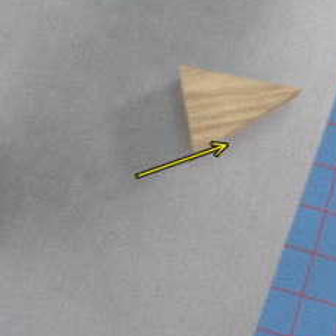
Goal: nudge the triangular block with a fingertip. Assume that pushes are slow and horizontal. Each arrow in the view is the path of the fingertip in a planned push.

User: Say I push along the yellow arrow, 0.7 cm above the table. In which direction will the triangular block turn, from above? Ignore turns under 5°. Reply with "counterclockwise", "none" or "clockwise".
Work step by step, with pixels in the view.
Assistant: The push goes from [137, 176] to [225, 145].
In the view, it goes mostly right.
The center of mass is at [223, 107].
The push's line passes below the center of mass.
Pushing right, below the center of mass, turns it counterclockwise.
Answer: counterclockwise
